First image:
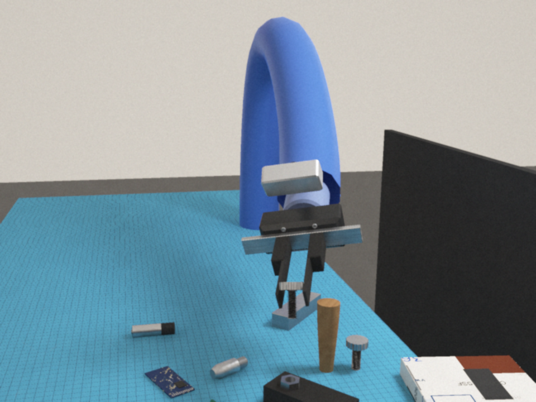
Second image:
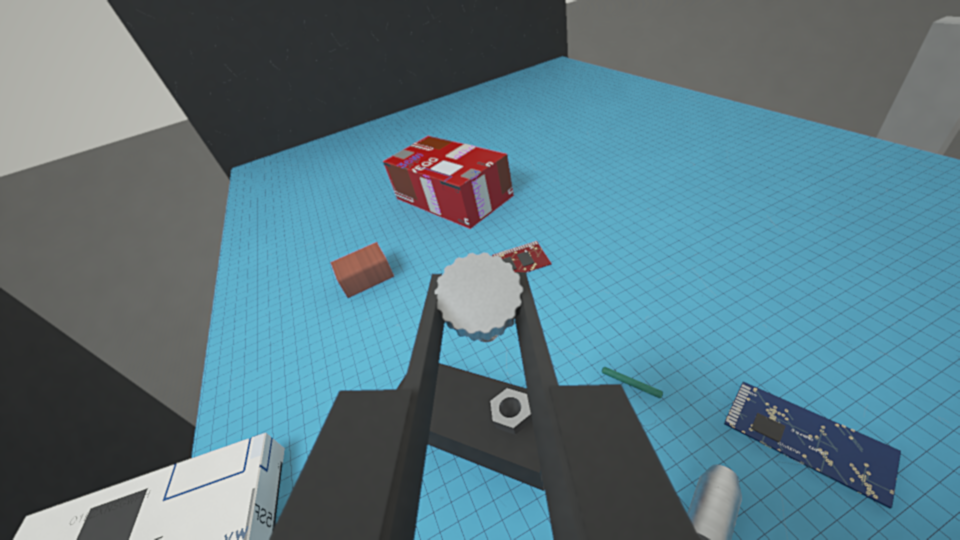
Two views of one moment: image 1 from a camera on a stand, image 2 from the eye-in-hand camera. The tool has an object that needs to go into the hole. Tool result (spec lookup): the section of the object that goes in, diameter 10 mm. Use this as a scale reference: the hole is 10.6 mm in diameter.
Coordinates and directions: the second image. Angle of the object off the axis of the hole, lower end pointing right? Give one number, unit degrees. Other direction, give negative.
-1
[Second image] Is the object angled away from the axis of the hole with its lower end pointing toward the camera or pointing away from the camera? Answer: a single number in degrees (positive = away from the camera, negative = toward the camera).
23
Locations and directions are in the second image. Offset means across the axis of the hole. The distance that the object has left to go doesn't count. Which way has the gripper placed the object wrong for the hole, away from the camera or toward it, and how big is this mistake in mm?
Toward the camera, 4 mm.
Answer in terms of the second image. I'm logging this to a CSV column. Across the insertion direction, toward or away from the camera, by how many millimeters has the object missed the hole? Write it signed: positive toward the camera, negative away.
4
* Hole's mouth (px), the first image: (290, 379)
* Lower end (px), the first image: (292, 318)
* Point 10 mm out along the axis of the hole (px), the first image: (290, 369)
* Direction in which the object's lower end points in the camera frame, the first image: [0.01, 0.99, -0.17]
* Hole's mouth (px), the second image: (510, 407)
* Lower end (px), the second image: (486, 329)
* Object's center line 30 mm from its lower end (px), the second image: (479, 296)
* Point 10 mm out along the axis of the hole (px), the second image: (506, 395)
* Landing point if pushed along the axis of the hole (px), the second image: (510, 415)
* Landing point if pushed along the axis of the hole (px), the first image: (291, 377)
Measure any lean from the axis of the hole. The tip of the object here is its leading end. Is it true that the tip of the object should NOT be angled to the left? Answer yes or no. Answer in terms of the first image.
no
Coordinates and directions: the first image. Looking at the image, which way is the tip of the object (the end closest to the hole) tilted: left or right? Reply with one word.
right
